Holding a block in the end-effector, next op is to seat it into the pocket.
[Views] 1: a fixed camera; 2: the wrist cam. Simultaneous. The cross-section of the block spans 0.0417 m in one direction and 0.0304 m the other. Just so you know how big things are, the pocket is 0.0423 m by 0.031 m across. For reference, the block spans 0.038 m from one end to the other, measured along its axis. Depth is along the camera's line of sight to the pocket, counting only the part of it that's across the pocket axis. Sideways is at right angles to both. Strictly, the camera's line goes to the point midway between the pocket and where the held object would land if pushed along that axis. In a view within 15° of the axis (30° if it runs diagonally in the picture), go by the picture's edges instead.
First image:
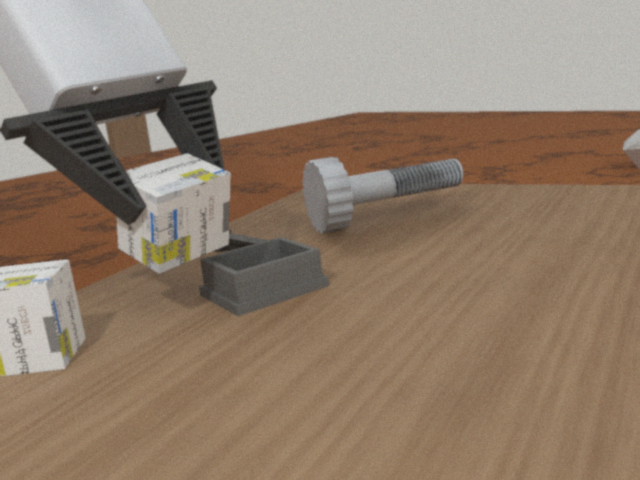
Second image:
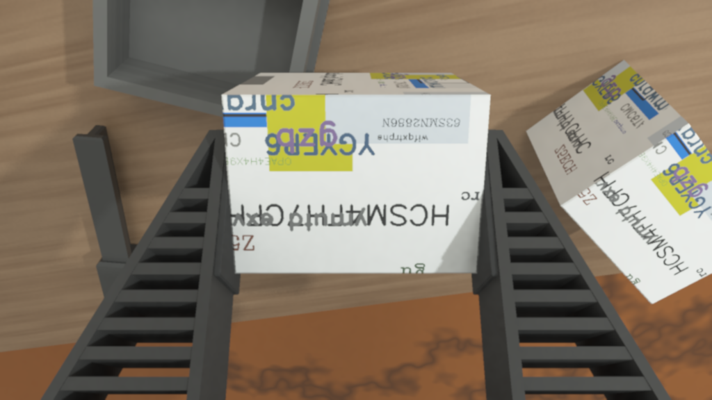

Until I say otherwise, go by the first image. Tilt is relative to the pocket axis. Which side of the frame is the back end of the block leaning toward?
Right

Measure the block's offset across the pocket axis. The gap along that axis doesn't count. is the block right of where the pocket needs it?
no

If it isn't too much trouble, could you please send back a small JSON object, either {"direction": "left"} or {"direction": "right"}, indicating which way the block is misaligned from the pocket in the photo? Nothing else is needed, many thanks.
{"direction": "left"}

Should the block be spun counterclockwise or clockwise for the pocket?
Clockwise

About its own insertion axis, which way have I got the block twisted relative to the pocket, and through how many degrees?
Counterclockwise, through 15 degrees.

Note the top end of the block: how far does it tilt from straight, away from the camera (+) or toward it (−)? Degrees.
-14°

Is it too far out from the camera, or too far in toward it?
Too far in toward the camera, 7.3 mm.

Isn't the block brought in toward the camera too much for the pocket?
Yes

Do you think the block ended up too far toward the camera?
Yes
